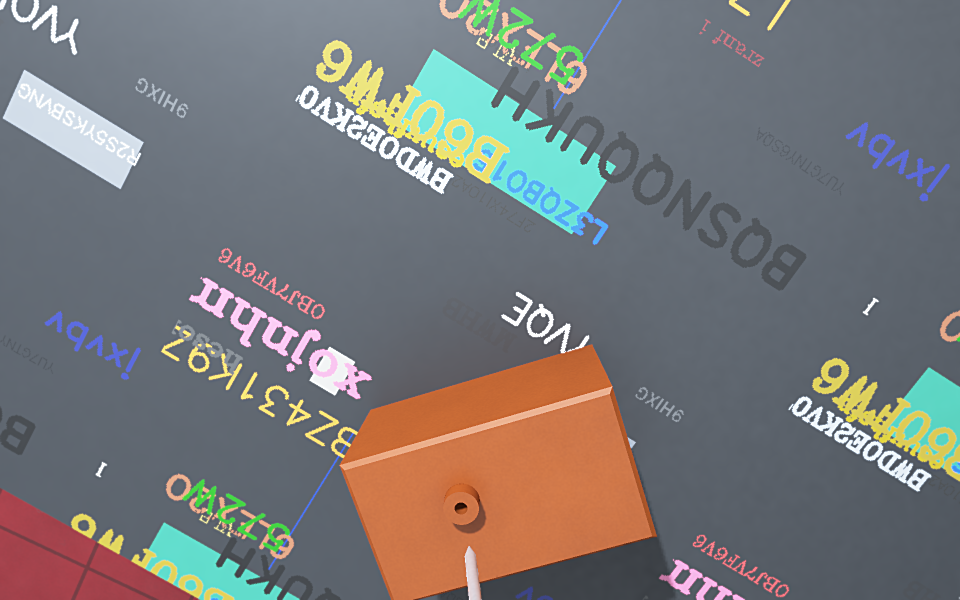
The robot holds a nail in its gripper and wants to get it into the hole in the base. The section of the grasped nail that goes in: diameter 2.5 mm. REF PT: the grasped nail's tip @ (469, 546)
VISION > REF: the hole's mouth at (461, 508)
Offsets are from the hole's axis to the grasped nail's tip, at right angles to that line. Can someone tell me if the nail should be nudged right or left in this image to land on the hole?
It should be nudged left.
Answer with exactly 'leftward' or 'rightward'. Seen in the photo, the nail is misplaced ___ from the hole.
rightward
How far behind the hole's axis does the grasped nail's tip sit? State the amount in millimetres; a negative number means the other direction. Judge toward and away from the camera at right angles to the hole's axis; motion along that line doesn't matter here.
3
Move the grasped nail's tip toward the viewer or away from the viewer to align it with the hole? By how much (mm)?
toward, 3 mm
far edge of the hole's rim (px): (460, 514)
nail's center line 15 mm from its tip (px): (474, 588)
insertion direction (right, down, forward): [0.04, -0.20, 0.98]
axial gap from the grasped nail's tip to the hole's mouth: 12 mm
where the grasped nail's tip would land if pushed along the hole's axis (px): (471, 520)
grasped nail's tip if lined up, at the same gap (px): (457, 534)
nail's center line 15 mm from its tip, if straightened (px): (465, 587)
